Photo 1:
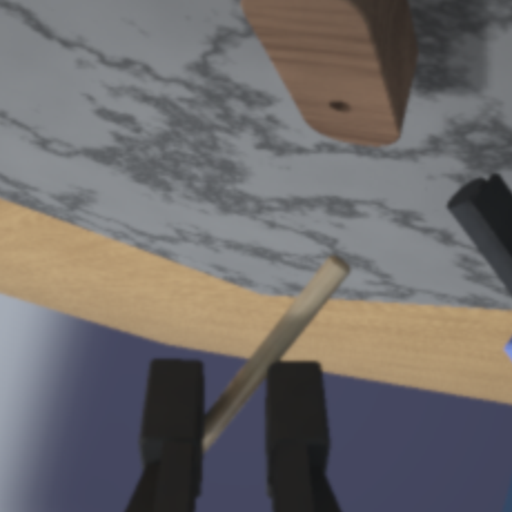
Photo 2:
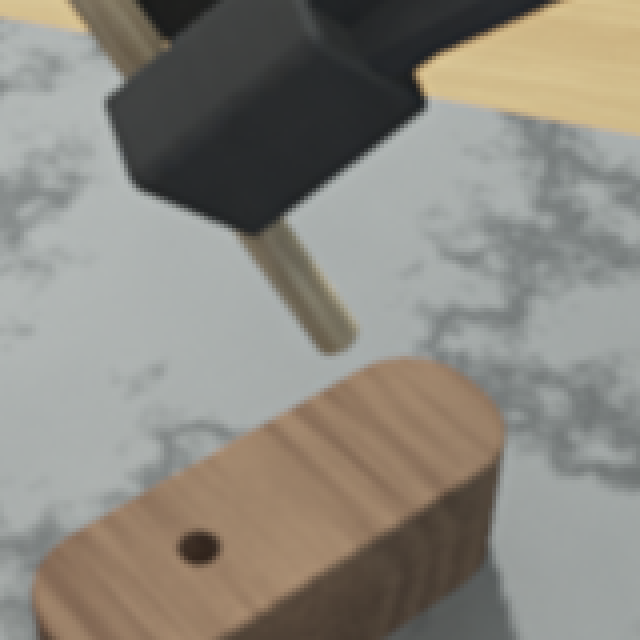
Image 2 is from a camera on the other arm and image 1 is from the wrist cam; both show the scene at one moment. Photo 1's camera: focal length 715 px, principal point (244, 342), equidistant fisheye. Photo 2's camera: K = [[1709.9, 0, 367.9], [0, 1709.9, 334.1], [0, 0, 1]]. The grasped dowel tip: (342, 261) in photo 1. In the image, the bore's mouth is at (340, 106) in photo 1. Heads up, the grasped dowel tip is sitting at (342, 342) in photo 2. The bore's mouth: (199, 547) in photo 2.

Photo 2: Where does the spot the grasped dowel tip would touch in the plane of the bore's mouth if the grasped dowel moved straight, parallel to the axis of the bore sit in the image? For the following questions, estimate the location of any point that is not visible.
(330, 562)
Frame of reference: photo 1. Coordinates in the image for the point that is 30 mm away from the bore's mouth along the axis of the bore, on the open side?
(299, 265)
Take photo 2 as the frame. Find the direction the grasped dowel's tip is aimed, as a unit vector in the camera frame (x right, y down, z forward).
[0.50, 0.72, 0.47]
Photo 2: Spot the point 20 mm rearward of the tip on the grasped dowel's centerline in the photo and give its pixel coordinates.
(211, 158)
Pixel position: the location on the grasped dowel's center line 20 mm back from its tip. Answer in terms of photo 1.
(266, 356)
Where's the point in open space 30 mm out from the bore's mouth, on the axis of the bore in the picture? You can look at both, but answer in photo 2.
(192, 325)
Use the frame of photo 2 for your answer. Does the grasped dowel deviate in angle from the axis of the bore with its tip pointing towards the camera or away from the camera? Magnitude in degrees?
13 degrees towards
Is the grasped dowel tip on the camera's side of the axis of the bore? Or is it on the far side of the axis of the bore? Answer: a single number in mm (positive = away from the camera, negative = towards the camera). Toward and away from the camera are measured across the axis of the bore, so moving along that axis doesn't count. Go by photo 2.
-1.7
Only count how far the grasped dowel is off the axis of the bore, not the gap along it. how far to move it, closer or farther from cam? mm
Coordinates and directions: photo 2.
farther, 1.7 mm
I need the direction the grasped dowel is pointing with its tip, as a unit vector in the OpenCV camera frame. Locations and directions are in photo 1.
[0.56, -0.73, -0.39]
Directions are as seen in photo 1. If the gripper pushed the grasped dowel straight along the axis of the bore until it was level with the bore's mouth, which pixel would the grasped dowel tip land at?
(383, 89)
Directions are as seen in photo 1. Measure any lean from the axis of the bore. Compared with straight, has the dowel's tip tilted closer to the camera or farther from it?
Closer to the camera.
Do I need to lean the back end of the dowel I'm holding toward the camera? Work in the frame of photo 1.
Yes.
